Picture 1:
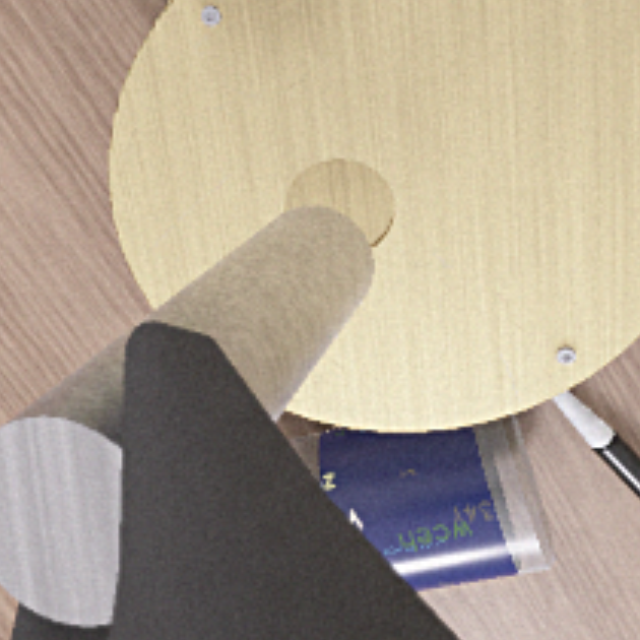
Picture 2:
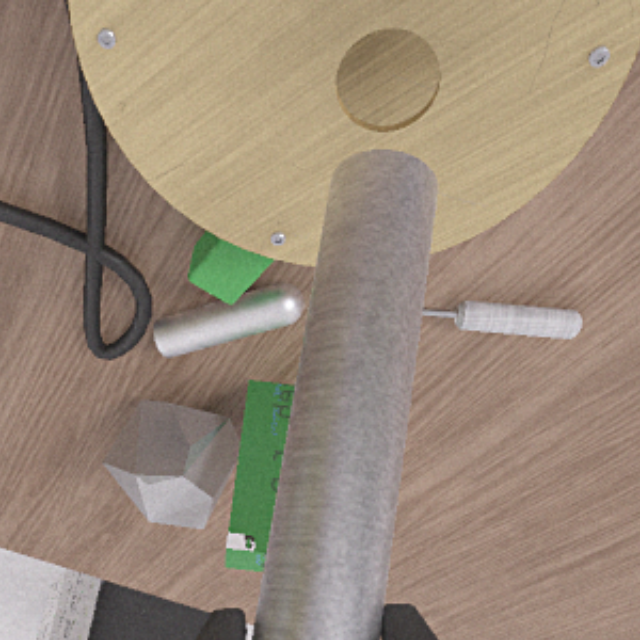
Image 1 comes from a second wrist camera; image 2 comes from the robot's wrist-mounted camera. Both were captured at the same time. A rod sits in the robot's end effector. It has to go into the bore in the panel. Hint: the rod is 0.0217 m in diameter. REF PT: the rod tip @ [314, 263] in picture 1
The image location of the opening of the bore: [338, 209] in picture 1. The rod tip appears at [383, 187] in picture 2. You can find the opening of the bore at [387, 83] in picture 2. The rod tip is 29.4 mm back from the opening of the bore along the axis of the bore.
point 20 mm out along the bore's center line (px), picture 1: [338, 252]
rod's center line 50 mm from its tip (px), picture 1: [231, 347]
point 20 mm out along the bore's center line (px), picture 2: [386, 137]
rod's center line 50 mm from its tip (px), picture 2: [349, 415]
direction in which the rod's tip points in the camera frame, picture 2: [0.17, -0.95, 0.25]
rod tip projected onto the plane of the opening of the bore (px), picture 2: [385, 104]
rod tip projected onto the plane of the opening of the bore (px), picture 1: [317, 199]
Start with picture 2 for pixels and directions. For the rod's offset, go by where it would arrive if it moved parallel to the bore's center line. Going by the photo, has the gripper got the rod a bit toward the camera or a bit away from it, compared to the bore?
A bit away from the camera, 4.8 mm.
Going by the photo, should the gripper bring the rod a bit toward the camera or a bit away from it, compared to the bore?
A bit toward the camera, 4.8 mm.
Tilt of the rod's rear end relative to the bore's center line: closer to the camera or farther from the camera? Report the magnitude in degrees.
farther, 16 degrees
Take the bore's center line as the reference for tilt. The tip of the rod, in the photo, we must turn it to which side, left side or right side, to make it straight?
left
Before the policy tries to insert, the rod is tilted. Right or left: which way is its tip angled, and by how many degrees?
Right, 6 degrees
